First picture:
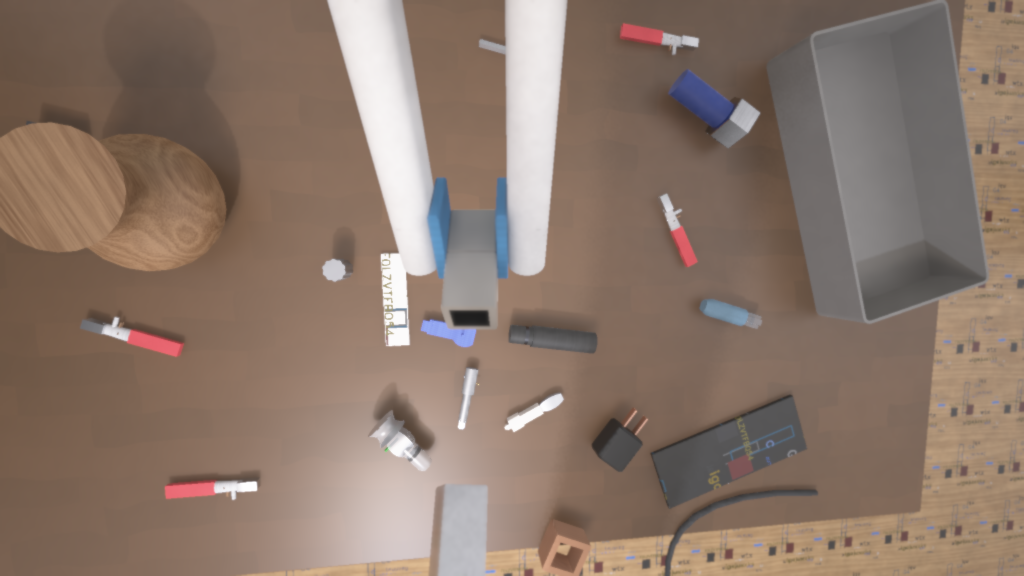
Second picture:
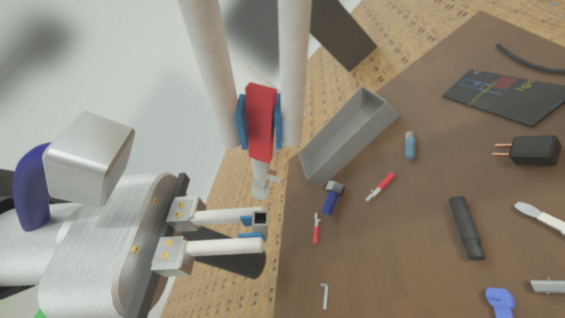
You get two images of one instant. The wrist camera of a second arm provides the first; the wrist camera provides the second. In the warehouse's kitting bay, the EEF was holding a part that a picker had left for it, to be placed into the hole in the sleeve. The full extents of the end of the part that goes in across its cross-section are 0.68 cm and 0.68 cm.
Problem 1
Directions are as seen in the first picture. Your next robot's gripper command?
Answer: Twist the part 20.6° anticlockwise, as seen from its rear end. Then slide it straight in.
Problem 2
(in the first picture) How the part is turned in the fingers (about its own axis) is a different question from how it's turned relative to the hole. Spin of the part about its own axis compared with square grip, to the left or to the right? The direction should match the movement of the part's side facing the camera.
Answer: Right
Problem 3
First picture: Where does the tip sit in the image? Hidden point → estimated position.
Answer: (461, 486)
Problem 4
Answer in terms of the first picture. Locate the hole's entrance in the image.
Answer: (470, 318)
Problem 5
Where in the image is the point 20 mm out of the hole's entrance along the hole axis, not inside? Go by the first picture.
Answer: (464, 423)
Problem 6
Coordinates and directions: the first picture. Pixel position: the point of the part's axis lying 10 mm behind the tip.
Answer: (456, 561)
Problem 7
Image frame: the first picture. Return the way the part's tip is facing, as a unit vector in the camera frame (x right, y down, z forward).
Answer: [0.00, -0.86, 0.50]
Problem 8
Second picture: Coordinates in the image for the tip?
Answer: (260, 193)
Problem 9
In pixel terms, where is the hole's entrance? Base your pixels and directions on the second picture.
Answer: (260, 218)
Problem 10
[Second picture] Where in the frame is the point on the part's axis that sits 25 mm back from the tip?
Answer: (260, 165)
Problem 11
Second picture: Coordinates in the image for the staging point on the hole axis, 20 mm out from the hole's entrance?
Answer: (260, 202)
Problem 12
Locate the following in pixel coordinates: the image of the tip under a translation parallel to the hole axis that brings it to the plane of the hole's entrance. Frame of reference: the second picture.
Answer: (260, 217)
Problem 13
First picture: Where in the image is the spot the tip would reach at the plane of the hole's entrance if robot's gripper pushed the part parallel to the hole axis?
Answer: (470, 318)
